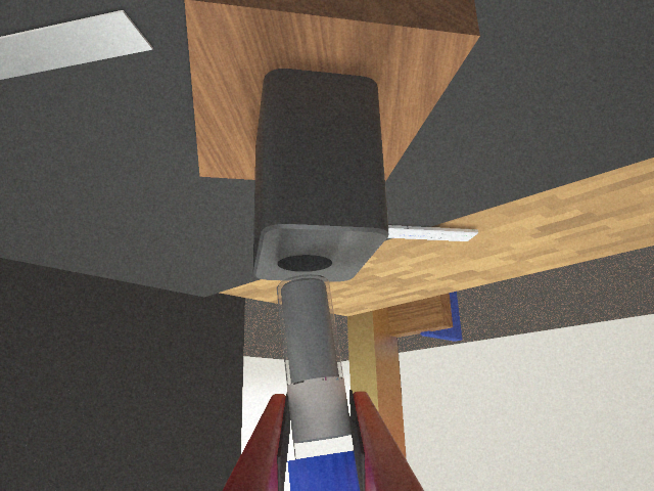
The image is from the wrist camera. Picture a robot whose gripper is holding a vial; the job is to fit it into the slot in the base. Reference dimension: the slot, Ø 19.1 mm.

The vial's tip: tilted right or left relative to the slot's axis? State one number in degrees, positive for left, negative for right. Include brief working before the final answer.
Tip at (302, 283)
50 mm back along its center line: (322, 435)
If it were straight, that would be at (304, 437)
The difference has a component of 17.4 px right
At about 3.22 px/mm, that's 17.4 / 3.22 = 5.4 mm
Its back end leans asin(5.4 / 50) = 6° that way, so its tip points left
Answer: 6
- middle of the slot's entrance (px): (304, 263)
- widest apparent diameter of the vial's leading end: 48 px
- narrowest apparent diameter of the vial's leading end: 15 px
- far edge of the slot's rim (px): (304, 271)
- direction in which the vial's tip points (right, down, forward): [-0.14, -0.91, 0.39]
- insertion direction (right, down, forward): [-0.03, -0.94, 0.34]
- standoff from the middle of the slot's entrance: 6.4 mm
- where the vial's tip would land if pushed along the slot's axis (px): (302, 265)
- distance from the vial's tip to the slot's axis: 2.0 mm
